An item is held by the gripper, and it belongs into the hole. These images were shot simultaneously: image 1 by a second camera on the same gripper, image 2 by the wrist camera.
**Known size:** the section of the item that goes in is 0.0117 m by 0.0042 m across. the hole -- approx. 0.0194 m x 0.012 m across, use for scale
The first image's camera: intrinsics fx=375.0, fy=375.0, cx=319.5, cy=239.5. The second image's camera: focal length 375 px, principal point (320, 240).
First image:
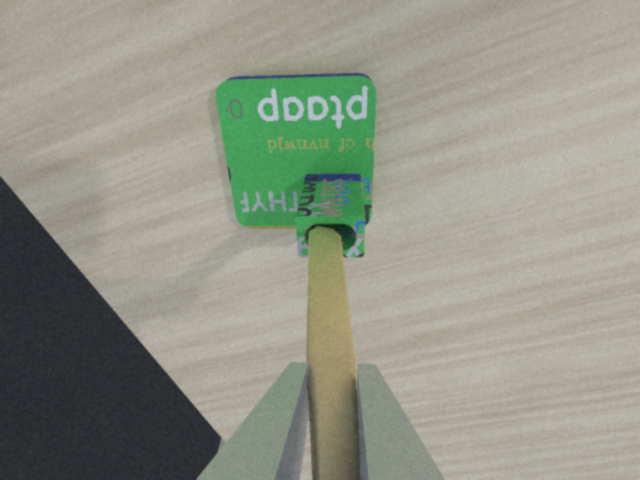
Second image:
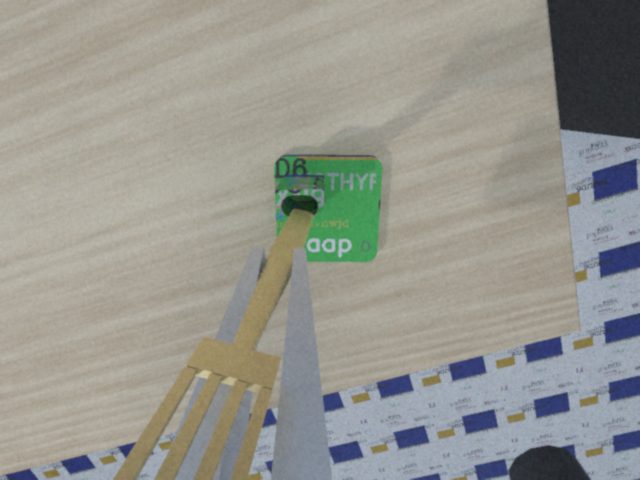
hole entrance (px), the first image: (330, 237)
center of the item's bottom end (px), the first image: (324, 230)
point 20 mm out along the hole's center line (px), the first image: (328, 269)
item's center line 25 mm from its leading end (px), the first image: (326, 271)
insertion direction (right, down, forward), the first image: [0.06, -0.52, 0.85]
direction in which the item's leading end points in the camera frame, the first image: [-0.01, -0.53, 0.85]
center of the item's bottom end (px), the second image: (303, 212)
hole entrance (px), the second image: (299, 206)
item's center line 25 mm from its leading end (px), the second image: (296, 227)
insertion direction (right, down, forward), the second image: [0.01, -0.35, 0.94]
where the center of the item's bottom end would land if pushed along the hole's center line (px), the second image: (303, 212)
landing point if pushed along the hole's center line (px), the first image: (324, 229)
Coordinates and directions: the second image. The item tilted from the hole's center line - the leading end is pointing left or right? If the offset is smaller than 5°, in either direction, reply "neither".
neither
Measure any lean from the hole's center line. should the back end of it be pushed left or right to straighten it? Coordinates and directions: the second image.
right
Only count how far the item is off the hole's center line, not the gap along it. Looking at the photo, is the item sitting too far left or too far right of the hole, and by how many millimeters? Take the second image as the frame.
Too far right, 2.6 mm
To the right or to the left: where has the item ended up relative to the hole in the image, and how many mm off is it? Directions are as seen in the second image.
To the right, 2.6 mm
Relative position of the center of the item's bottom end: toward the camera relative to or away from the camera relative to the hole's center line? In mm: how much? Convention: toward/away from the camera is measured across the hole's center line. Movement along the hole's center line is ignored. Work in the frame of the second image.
2.7 mm away
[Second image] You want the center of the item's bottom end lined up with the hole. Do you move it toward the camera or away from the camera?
toward
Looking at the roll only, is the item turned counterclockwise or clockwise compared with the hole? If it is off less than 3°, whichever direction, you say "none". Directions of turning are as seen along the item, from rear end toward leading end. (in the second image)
clockwise
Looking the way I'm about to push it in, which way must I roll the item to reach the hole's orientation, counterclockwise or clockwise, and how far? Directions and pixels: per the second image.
Counterclockwise, 15°.
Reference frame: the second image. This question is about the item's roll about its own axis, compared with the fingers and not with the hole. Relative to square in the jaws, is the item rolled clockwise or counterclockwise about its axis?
clockwise
